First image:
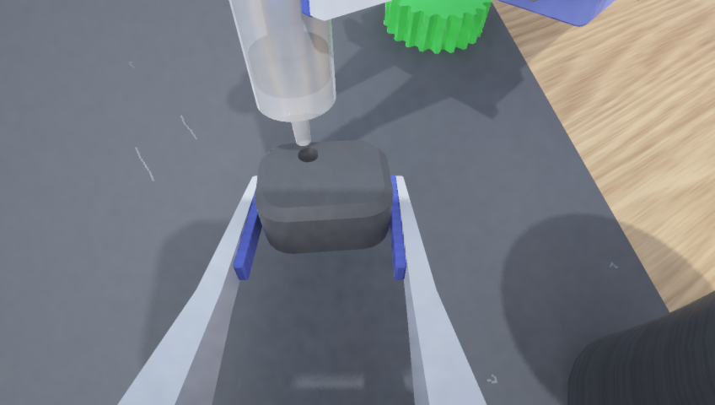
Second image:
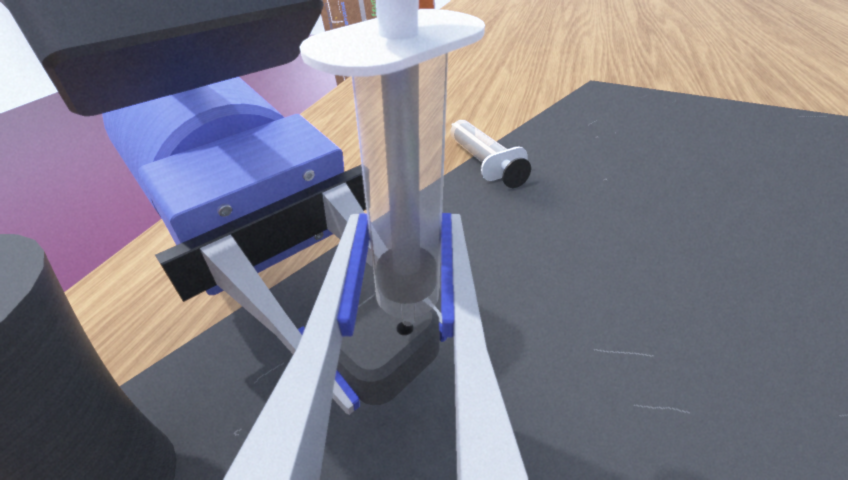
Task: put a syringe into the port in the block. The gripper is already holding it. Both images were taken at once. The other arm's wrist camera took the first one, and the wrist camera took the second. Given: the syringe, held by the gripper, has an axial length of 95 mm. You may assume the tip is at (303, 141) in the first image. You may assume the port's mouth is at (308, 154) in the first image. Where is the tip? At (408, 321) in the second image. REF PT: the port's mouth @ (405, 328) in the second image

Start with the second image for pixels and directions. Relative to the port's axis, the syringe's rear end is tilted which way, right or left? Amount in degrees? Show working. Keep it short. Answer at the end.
Tip at (408, 321)
50 mm back along its center line: (403, 179)
If it were straight, that would be at (397, 179)
The difference has a component of 6.4 px right
At about 4.59 px/mm, that's 6.4 / 4.59 = 1.4 mm
Its rear end leans asin(1.4 / 50) = 2° that way, so its tip points left
Final answer: 2° right

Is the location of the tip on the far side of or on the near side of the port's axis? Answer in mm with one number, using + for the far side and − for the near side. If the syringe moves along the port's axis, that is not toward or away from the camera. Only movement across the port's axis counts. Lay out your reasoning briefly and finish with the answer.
The second image: tip at (408, 321), port at (405, 328)
The first image: tip at (303, 141), port at (308, 154)
Let g be the gap along the axis, d the offset away from the second image's camera, and s the offset to the right in the second image
s ≈ 1.3 mm
In the second image it looks 2.0 mm out along the axis: 0.6 g + 0.8 d - 0.01 s = 2.0
In the first image it looks 3.4 mm out along the axis: 0.73 g - 0.48 d + 0.49 s = 3.4
Solving: g = 3.6 mm, d = -0.2 mm
Final answer: -0.2

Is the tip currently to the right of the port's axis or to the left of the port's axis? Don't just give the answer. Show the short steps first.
Tip at (408, 321), port at (405, 328)
Gap along the axis ≈ 3.7 mm
Pushed straight in, it lands at (409, 328)
Its miss has a component of 4.2 px right
Scale that way ≈ 3.31 px/mm
Offset = 4.2 / 3.31 = 1.3 mm
Final answer: Right
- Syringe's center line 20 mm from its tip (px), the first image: (291, 65)
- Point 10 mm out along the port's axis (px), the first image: (304, 123)
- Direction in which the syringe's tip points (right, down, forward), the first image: [0.01, 0.64, 0.77]
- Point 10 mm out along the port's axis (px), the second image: (403, 307)
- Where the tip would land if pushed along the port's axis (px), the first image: (305, 152)
